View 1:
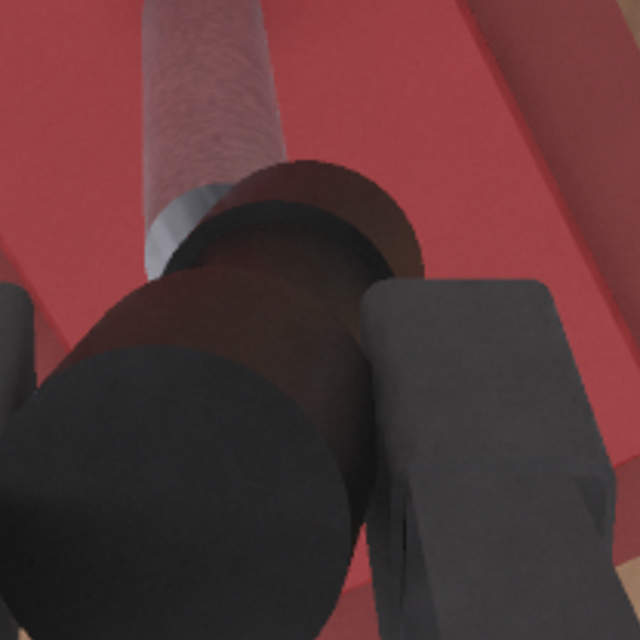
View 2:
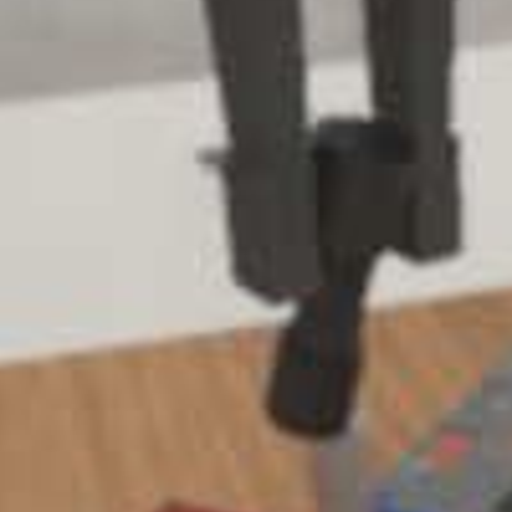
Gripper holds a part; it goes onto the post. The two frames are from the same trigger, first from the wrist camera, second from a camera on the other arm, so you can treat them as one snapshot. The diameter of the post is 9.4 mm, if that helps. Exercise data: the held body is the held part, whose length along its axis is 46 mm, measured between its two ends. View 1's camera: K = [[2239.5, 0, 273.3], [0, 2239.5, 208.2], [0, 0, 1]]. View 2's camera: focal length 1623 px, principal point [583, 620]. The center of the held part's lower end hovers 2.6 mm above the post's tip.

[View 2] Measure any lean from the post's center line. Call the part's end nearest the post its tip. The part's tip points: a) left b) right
a

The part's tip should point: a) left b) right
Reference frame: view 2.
b

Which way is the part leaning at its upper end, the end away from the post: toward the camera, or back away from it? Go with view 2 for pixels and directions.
Toward the camera

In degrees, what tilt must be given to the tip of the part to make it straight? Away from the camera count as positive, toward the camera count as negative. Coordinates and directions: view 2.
-5°

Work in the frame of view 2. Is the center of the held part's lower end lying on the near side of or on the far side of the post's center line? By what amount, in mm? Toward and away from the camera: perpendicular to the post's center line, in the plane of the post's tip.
Near side, 2.3 mm

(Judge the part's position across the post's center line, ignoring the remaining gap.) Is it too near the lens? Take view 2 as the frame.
Yes
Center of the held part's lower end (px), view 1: [308, 274]
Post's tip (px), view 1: [223, 256]
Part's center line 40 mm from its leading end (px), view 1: [190, 482]
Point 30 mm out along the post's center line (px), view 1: [247, 516]
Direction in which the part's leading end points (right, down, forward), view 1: [0.14, -0.18, 0.97]
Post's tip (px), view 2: [335, 422]
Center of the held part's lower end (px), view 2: [306, 416]
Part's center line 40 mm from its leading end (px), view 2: [358, 176]
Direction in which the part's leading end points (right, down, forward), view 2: [-0.28, 0.76, 0.59]
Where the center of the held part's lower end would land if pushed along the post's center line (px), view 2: [308, 431]
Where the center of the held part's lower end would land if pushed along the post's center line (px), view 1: [305, 256]

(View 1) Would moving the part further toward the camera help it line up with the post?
Yes
